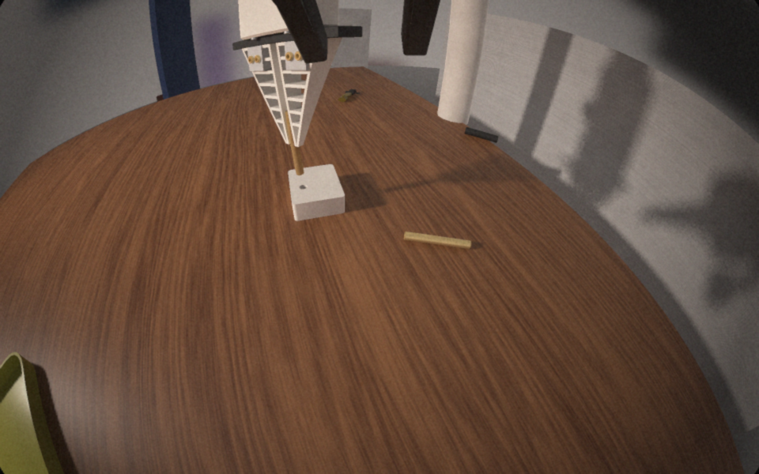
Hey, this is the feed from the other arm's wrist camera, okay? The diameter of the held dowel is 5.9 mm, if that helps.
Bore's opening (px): (303, 186)
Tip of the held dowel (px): (300, 174)
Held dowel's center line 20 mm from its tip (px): (295, 148)
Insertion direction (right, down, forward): [-0.07, 0.71, 0.70]
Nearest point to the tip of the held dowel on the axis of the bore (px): (301, 171)
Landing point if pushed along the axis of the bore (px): (302, 189)
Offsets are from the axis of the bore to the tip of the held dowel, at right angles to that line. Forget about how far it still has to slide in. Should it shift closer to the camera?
No
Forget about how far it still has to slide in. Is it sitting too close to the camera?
Yes
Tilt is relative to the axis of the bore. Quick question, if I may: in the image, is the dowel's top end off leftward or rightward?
It is off 4° leftward.
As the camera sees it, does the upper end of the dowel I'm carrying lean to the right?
No
